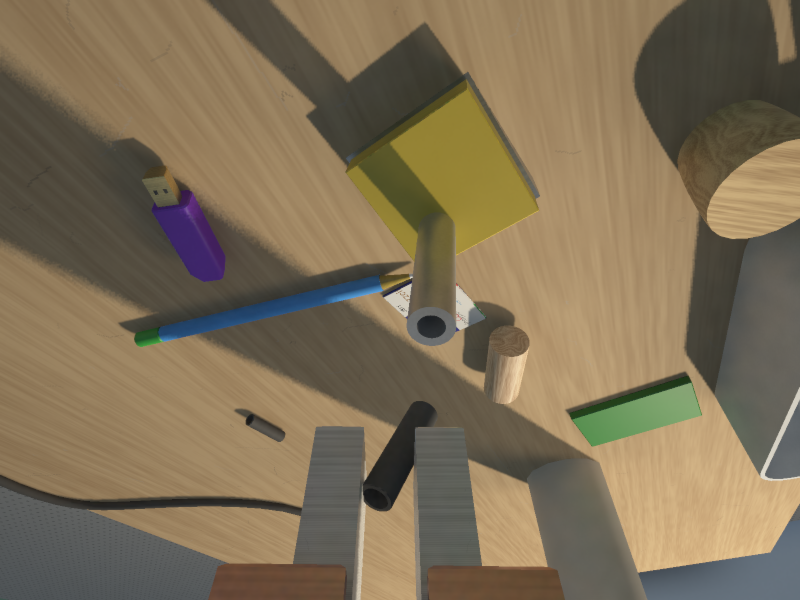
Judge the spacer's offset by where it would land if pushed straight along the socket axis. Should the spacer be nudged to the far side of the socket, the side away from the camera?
No
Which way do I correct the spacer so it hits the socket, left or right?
right
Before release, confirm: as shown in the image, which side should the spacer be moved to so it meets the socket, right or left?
Right
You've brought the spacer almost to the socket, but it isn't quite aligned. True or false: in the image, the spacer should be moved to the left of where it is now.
False
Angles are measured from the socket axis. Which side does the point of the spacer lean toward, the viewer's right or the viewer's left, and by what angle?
The viewer's right, 18°
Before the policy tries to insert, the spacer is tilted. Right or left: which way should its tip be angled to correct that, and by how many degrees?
Left, 18 degrees
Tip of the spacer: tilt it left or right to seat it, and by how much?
Left by 18°
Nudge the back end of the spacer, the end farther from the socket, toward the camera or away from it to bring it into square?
Away from it
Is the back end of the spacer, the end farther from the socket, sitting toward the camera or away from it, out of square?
Toward the camera
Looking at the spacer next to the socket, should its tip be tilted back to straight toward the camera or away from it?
Its tip should be tilted back toward the camera.
